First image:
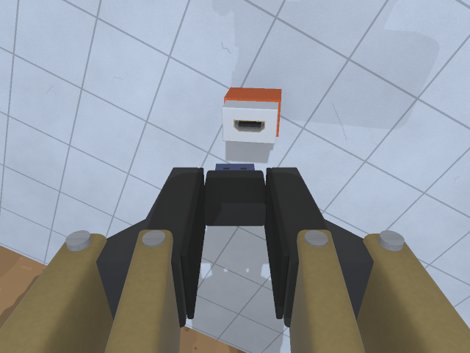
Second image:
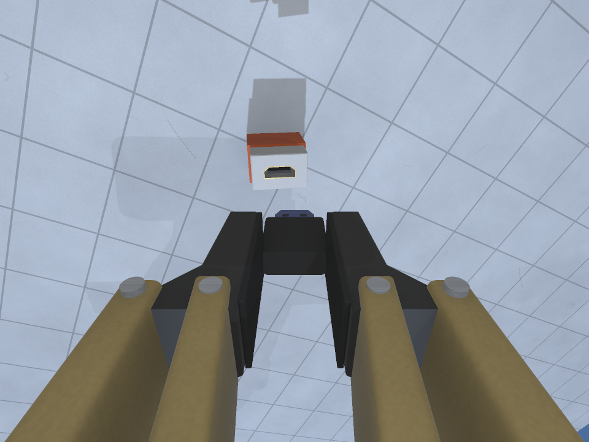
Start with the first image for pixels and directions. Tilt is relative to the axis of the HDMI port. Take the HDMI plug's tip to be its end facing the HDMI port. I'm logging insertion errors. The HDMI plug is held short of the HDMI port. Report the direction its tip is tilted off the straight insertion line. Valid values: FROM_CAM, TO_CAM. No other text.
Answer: FROM_CAM
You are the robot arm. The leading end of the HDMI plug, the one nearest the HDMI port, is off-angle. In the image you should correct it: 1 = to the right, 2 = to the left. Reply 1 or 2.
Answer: 1
